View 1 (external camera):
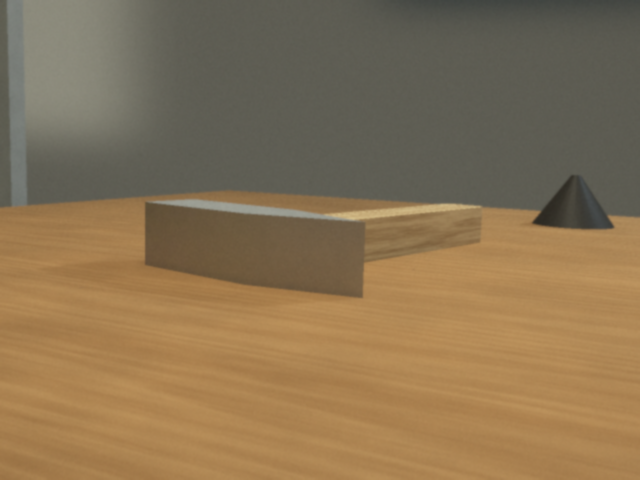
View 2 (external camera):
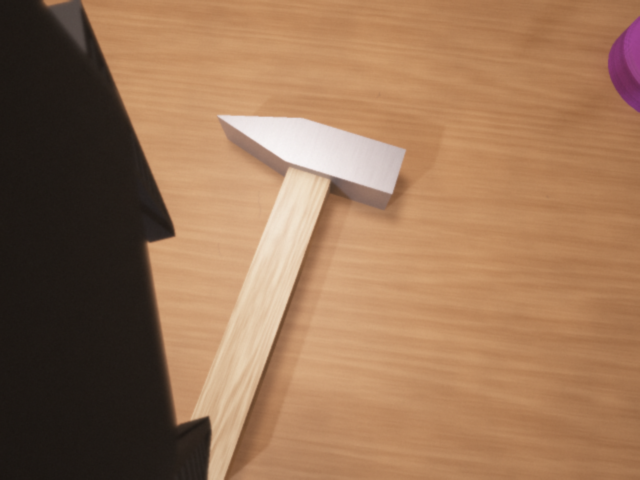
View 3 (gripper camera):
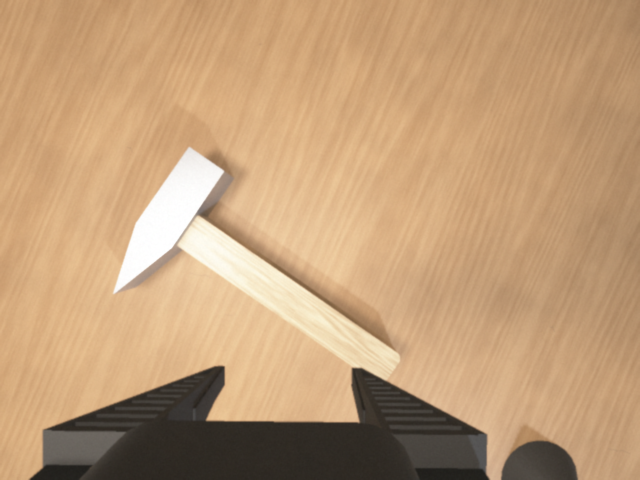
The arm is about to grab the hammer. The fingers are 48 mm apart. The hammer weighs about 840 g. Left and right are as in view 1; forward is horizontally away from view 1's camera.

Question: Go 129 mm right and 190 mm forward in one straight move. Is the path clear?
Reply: Yes
